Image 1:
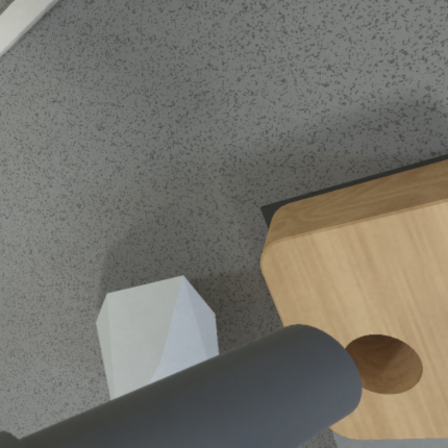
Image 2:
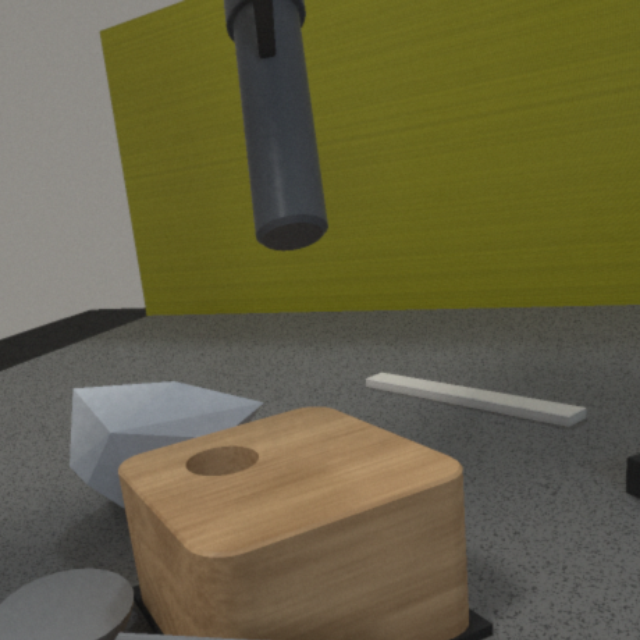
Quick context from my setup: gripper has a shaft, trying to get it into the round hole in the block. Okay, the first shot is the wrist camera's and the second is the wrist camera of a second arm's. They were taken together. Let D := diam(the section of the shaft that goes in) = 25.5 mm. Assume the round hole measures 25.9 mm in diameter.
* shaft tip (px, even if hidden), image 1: (316, 368)
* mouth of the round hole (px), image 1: (381, 364)
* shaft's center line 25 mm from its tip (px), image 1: (258, 398)
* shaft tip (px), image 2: (292, 237)
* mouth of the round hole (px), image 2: (221, 460)
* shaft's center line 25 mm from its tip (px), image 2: (284, 174)
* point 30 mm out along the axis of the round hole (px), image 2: (210, 378)
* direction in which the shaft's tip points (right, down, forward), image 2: [0.07, 0.97, -0.25]
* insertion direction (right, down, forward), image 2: [0.15, 0.95, 0.27]
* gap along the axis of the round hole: 70.3 mm
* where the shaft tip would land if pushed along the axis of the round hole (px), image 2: (312, 423)
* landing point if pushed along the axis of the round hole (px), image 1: (317, 271)
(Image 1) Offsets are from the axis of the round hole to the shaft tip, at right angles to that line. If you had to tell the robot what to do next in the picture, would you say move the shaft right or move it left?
I'd say move it right.
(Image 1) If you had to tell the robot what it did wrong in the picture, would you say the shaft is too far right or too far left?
I'd say it's too far left.
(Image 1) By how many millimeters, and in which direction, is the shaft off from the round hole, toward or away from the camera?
39.2 mm toward the camera
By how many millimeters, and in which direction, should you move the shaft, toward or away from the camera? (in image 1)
39.2 mm away from the camera
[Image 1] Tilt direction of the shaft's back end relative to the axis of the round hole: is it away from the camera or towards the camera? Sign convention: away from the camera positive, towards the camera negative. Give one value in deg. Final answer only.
-9
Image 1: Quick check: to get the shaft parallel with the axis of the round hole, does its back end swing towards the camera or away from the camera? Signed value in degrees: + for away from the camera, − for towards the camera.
+9
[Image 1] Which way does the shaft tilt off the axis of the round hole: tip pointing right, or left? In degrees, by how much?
29° right
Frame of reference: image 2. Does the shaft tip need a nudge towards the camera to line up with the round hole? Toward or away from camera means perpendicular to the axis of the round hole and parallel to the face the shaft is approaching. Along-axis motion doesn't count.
yes
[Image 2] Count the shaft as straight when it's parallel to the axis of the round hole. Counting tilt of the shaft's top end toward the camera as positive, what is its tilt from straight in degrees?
-31°
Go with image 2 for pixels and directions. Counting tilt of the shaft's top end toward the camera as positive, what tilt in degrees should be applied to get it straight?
31°
